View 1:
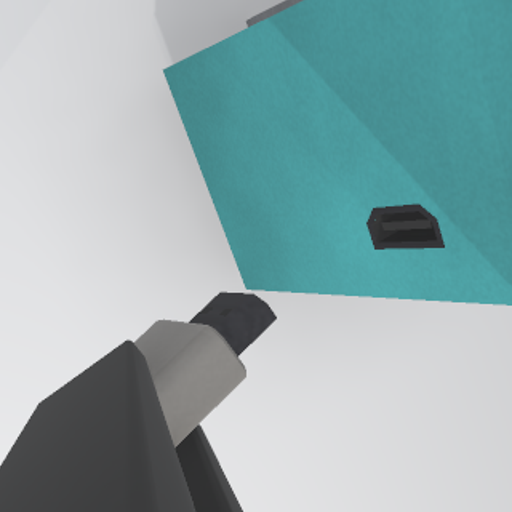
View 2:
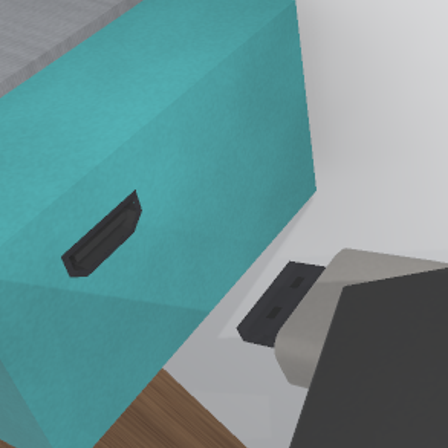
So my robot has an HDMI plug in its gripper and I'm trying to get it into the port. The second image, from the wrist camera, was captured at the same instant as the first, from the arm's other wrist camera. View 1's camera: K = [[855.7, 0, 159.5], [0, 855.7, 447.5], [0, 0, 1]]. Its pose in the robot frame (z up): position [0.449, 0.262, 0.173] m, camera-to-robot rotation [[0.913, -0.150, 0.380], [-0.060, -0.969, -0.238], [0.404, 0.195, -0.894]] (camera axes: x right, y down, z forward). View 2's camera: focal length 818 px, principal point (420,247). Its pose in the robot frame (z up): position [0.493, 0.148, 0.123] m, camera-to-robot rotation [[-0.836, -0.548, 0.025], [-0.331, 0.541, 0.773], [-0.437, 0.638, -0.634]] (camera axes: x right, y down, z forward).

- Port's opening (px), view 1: (401,227)
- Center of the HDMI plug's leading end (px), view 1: (245,303)
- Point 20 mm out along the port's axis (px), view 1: (299,284)
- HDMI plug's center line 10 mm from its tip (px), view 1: (197,349)
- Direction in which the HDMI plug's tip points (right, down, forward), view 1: [0.71, -0.69, 0.16]
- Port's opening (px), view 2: (105,238)
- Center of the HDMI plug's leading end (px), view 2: (267,303)
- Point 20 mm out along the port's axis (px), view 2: (211,280)
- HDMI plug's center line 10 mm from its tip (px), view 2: (324,314)
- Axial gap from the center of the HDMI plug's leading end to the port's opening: 29.1 mm
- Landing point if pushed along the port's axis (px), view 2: (110,241)
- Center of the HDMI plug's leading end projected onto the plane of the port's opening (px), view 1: (396,219)
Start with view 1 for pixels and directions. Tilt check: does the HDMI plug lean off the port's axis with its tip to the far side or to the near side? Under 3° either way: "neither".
Near side
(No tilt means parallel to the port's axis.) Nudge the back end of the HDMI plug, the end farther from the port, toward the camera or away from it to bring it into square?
Toward the camera
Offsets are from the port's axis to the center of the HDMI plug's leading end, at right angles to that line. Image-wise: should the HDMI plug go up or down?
Down
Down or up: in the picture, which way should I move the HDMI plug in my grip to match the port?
down
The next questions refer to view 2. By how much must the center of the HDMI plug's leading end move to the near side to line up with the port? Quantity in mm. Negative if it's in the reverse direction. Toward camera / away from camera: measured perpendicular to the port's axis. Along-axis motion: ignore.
1.4
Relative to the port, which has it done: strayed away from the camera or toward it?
away
